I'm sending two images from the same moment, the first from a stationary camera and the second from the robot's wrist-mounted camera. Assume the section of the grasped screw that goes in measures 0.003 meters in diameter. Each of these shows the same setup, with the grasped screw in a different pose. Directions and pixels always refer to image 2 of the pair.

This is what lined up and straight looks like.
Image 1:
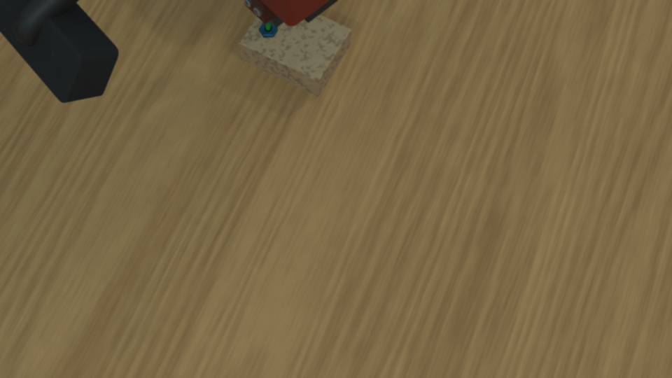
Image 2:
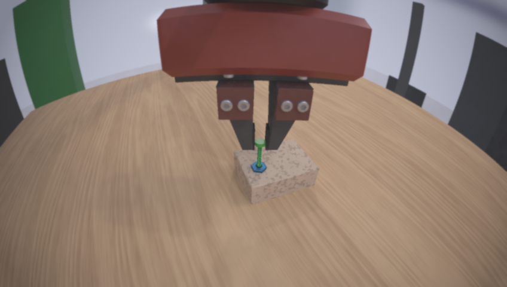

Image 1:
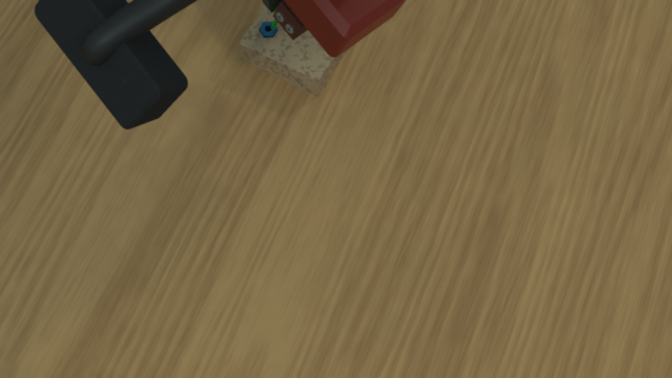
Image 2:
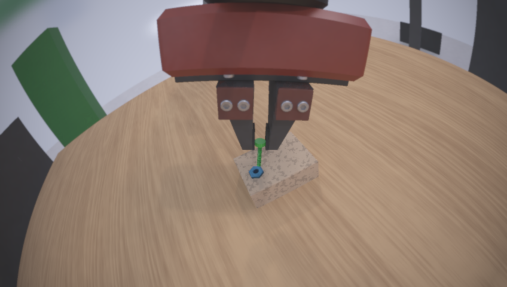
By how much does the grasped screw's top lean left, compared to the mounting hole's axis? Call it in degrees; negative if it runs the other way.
-17

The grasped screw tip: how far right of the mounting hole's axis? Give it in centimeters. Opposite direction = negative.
0.36

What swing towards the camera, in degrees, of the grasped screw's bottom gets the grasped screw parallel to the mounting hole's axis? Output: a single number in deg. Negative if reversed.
-2
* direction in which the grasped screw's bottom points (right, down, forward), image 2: [-0.02, 0.81, 0.59]
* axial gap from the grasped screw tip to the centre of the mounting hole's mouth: 0.43 cm

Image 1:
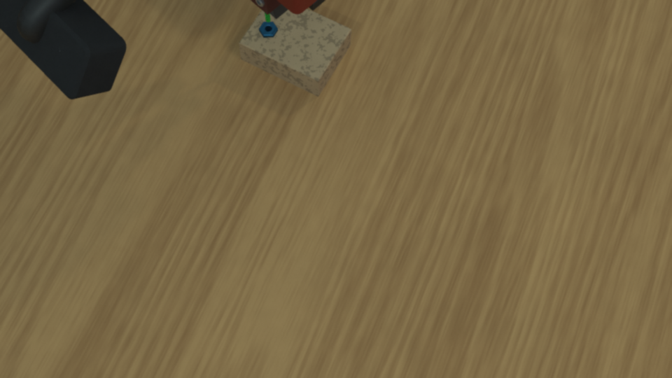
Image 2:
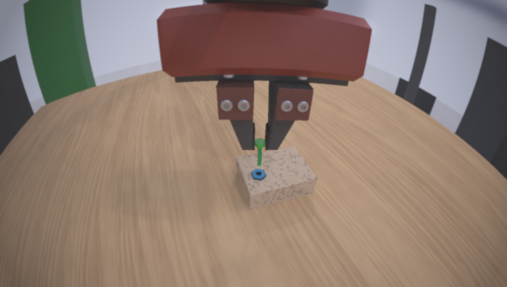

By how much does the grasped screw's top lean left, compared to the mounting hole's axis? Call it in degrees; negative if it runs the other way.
1

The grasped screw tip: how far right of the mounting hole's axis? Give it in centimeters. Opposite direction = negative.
0.02

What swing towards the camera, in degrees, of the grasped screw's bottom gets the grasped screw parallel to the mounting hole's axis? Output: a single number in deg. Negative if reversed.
2
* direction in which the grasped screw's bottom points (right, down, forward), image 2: [0.00, 0.78, 0.62]
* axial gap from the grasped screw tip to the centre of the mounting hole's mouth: 0.81 cm

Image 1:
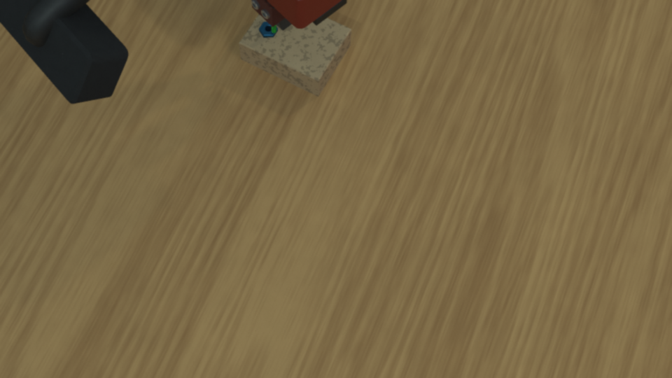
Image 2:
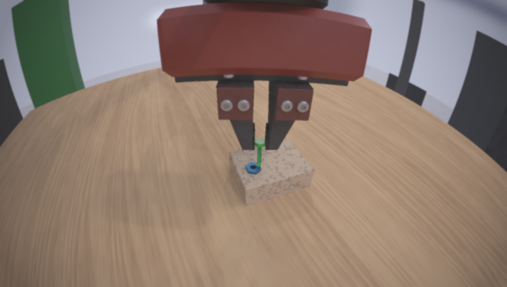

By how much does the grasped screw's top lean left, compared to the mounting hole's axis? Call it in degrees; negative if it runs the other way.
0

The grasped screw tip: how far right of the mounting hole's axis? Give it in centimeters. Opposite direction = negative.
0.39

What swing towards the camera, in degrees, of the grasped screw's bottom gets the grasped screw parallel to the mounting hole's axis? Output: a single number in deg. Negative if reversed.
-1
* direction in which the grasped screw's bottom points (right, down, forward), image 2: [-0.02, 0.81, 0.59]
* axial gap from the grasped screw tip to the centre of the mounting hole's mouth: 0.02 cm

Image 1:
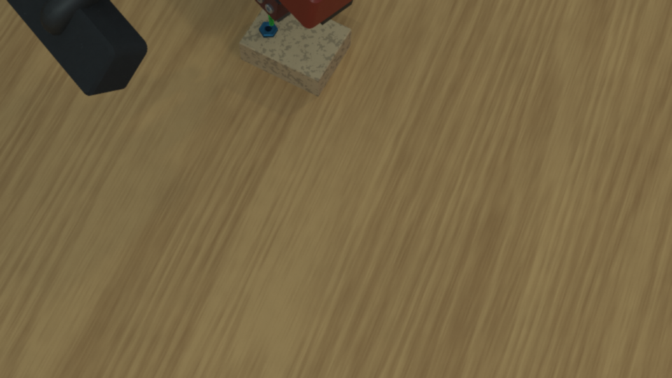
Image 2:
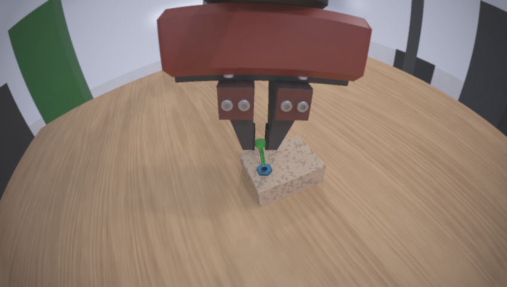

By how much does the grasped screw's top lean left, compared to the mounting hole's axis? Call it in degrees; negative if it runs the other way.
3

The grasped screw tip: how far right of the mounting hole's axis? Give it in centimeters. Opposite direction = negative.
-0.02

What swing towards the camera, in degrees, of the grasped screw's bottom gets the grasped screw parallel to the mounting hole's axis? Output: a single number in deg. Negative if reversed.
0
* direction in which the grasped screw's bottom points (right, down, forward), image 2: [0.15, 0.76, 0.64]
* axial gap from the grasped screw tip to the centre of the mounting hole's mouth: 0.11 cm
